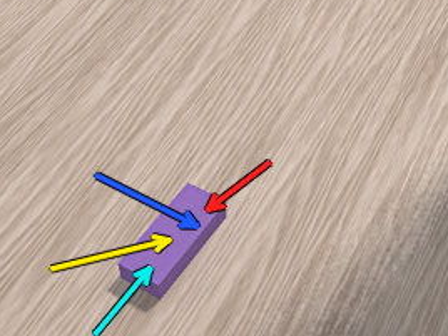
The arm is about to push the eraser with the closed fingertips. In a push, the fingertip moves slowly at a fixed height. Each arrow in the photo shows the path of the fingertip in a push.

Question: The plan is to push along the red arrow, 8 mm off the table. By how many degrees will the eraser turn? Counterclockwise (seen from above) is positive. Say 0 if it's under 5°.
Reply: 0
